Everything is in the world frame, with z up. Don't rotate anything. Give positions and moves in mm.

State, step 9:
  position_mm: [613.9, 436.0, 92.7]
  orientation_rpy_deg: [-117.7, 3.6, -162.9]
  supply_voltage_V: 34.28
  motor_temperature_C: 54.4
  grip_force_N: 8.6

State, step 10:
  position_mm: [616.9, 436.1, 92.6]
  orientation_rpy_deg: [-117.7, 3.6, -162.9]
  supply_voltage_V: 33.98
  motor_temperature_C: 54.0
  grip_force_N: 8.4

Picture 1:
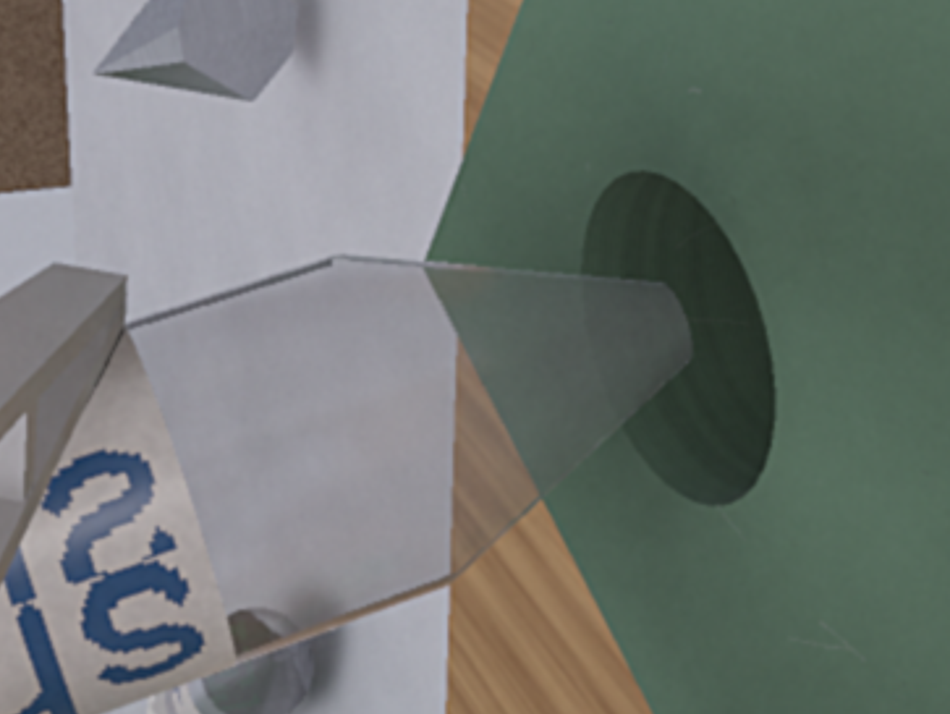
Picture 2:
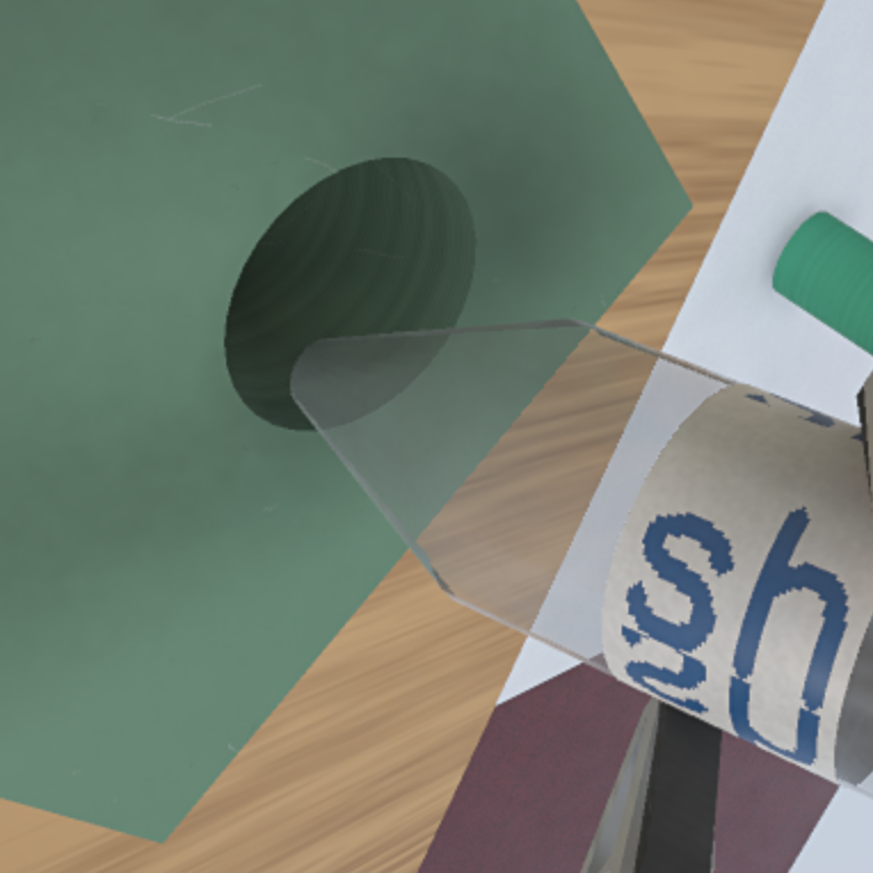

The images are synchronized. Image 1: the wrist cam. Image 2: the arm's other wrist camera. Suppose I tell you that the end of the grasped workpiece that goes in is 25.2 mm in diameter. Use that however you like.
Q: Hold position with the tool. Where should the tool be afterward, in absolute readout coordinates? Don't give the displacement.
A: [616.9, 436.1, 92.6]

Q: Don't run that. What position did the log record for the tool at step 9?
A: [613.9, 436.0, 92.7]
